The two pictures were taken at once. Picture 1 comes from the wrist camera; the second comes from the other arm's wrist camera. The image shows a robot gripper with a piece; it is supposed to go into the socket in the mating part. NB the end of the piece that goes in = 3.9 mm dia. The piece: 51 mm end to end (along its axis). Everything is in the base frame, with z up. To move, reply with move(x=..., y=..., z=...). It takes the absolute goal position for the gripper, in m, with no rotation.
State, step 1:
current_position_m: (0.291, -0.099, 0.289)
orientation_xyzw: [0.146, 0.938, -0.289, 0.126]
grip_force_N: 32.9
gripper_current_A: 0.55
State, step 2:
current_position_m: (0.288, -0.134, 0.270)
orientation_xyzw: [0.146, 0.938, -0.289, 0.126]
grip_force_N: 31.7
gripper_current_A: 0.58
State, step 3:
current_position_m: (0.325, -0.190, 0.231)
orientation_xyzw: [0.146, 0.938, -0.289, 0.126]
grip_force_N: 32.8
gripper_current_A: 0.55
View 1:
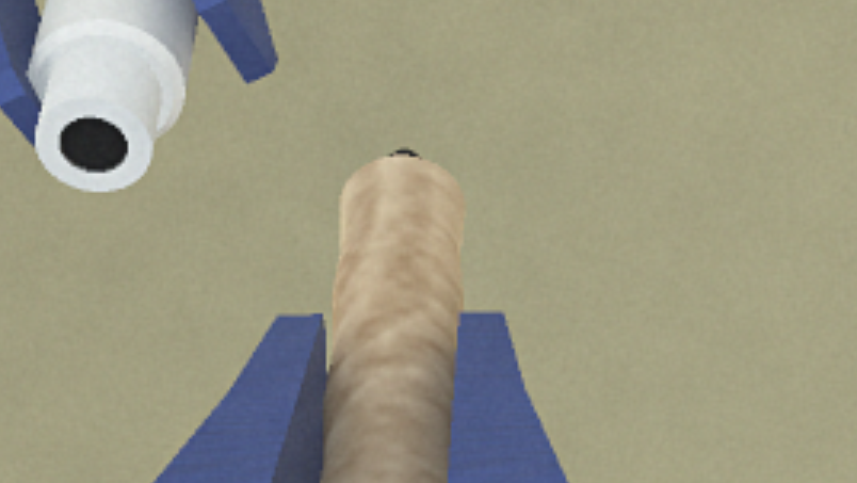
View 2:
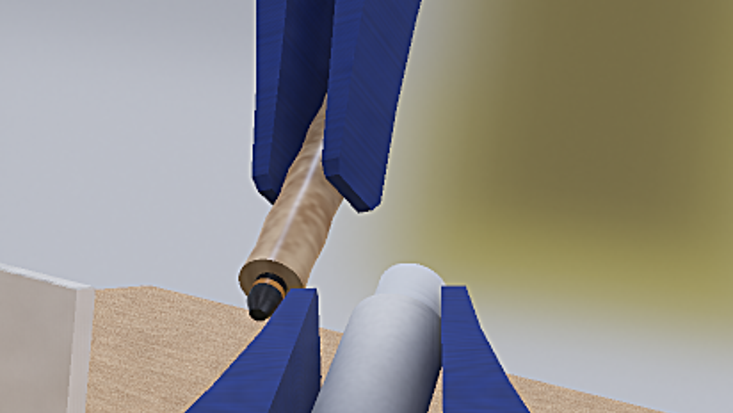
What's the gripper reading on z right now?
0.231 m

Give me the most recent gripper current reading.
0.55 A

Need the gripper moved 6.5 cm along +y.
move(x=0.325, y=-0.125, z=0.231)
